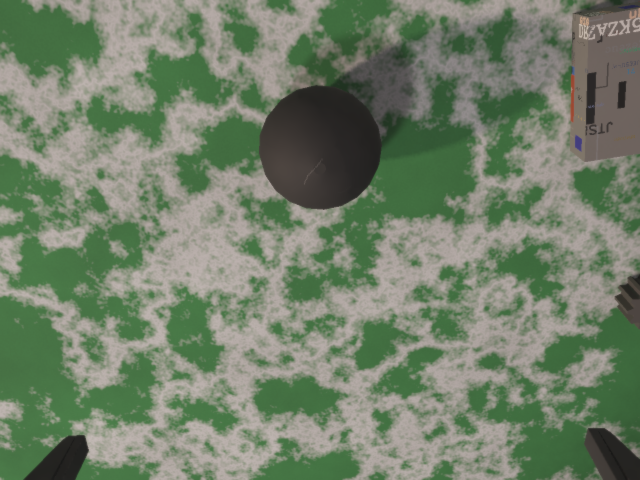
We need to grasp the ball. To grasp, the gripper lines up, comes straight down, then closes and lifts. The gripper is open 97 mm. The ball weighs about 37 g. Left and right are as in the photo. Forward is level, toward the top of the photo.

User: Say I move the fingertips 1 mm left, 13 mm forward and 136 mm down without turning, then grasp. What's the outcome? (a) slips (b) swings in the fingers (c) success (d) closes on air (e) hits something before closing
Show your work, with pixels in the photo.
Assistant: Open fingertips: [204, 159] and [449, 153]
Their height above the table: 30 mm
Way in: clear.
The fingers overlap it by 19 mm from their tips.
Width at the pads: 47 mm
Once gripped, the pads press on it about 10° from head-on.
Weight: about 37 g
Center of mass: [320, 148], 2 mm horizontally from the middle of where it's gripped
The pads can hold that.
Answer: c

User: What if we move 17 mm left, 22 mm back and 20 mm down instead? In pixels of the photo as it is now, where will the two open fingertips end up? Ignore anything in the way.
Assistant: [63, 445] and [462, 440]
